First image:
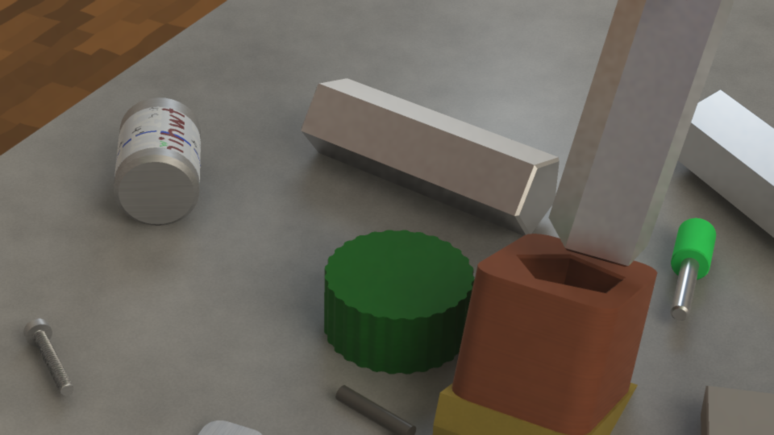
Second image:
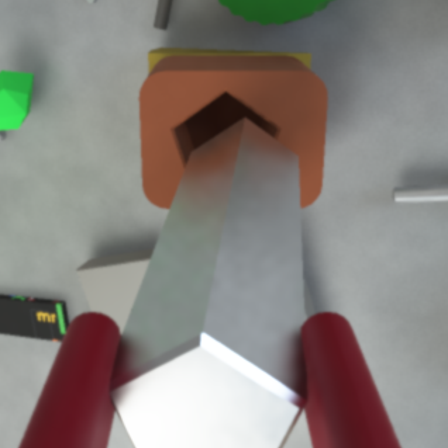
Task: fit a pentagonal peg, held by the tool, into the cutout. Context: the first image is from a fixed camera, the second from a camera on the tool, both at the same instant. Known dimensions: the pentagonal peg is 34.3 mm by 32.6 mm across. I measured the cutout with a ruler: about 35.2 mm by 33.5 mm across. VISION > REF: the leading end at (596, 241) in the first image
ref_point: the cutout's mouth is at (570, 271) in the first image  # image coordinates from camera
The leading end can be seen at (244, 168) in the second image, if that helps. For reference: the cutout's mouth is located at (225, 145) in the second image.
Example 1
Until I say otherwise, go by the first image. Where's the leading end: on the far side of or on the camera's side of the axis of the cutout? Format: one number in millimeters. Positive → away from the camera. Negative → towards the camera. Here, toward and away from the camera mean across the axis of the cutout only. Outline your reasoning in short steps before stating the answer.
The first image: leading end at (596, 241), cutout at (570, 271)
The second image: leading end at (244, 168), cutout at (225, 145)
Let g be the gap along the axis, d the offset away from the first image's camera, and s the offset to the right in the first image
s ≈ 6.1 mm
In the first image it looks 11.5 mm out along the axis: 0.96 g + 0.29 d = 11.5
In the second image it looks 5.4 mm across the axis (right is positive): 0.99 d + 0.14 s = 5.4
Solving: g = 10.6 mm, d = 4.6 mm
So: 4.6
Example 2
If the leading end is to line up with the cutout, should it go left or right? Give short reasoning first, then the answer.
Leading end at (596, 241), cutout at (570, 271)
Gap along the axis ≈ 10.6 mm
Pushed straight in, it lands at (589, 271)
Its miss has a component of 18.5 px right
Scale that way ≈ 3.04 px/mm
Offset = 18.5 / 3.04 = 6.1 mm
So: left
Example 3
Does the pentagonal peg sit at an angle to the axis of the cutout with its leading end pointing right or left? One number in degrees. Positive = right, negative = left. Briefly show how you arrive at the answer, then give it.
Leading end at (596, 241)
50 mm back along its center line: (642, 104)
If it were straight, that would be at (630, 96)
The difference has a component of 13.8 px right
At about 3.16 px/mm, that's 13.8 / 3.16 = 4.4 mm
Its rear end leans asin(4.4 / 50) = 5° that way, so its leading end points left
So: -5
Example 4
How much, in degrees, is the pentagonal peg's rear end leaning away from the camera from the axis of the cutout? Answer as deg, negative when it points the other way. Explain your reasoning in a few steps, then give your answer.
If it were straight, the pentagonal peg would be seen about 74° from end-on
It's seen about 66° from end-on
Its rear end leans 74 - 66 = 8° towards the camera, so its leading end points away from the camera
So: -8
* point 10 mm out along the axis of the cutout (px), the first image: (577, 242)
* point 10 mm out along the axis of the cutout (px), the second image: (226, 153)
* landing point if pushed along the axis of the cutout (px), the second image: (242, 159)
